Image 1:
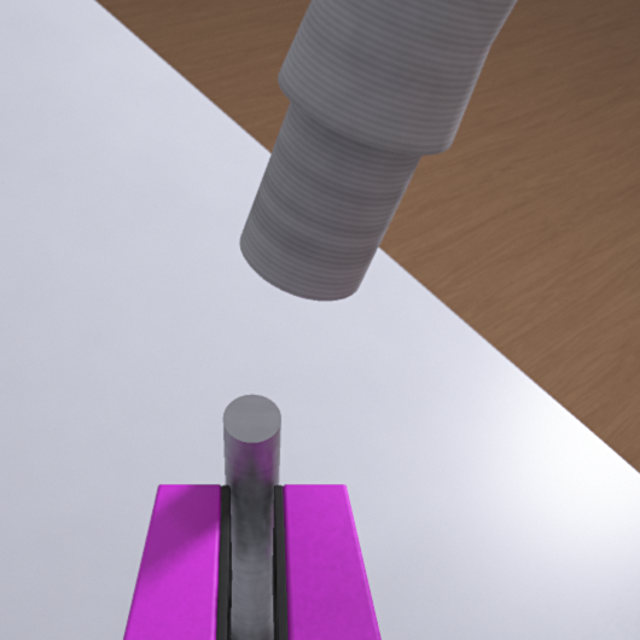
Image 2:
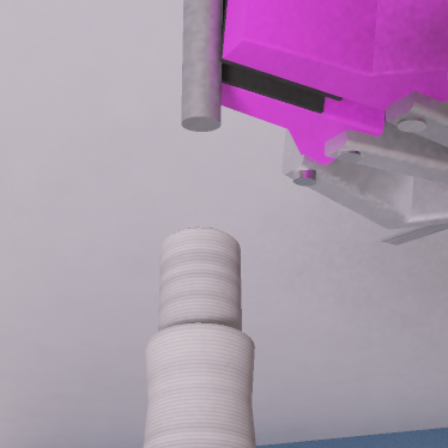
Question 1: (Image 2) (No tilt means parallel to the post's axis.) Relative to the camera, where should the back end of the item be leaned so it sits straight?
Away from the camera
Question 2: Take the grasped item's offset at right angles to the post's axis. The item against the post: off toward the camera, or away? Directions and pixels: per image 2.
toward the camera
